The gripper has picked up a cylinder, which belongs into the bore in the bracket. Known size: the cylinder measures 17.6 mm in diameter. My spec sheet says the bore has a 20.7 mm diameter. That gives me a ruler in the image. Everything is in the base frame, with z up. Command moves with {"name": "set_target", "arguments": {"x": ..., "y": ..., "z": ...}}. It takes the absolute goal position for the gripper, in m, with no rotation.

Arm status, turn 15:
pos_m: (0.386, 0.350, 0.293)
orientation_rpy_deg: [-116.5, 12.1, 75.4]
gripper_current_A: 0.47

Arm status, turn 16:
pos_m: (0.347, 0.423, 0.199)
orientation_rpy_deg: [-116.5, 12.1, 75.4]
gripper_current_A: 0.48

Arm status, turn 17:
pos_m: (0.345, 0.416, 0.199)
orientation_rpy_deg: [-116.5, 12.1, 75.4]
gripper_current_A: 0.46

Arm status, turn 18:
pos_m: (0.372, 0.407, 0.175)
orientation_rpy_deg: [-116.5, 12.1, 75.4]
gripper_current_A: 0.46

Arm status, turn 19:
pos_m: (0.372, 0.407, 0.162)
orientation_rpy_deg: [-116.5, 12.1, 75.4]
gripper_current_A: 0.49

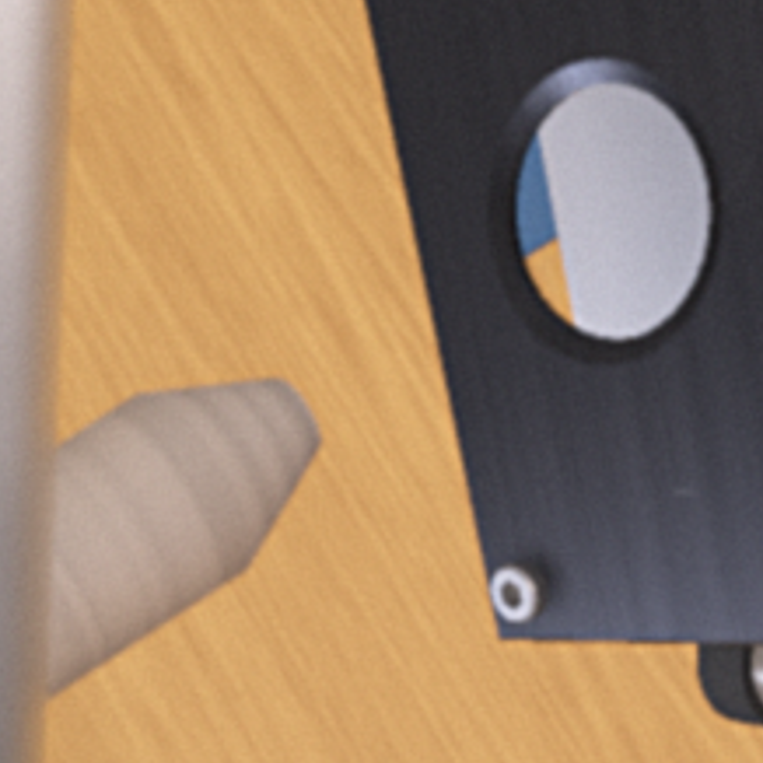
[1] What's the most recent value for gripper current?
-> 0.49 A

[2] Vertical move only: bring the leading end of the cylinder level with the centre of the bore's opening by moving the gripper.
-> {"name": "set_target", "arguments": {"x": 0.372, "y": 0.407, "z": 0.133}}

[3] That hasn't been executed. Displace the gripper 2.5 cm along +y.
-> {"name": "set_target", "arguments": {"x": 0.372, "y": 0.432, "z": 0.162}}
